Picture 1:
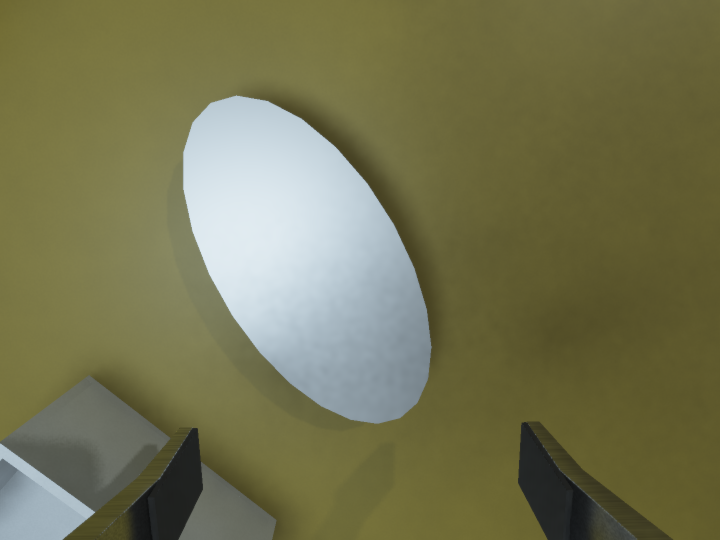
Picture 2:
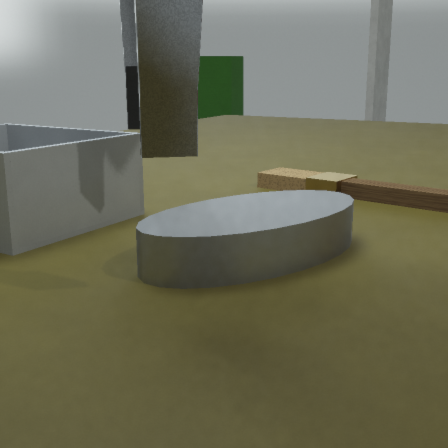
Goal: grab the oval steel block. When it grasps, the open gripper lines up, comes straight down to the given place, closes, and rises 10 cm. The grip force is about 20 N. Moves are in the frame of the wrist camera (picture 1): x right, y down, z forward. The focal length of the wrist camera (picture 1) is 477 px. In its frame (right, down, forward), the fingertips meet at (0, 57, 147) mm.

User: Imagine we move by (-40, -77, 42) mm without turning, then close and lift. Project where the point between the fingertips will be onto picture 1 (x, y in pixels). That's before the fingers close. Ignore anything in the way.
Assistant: (259, 220)

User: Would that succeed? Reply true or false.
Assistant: false
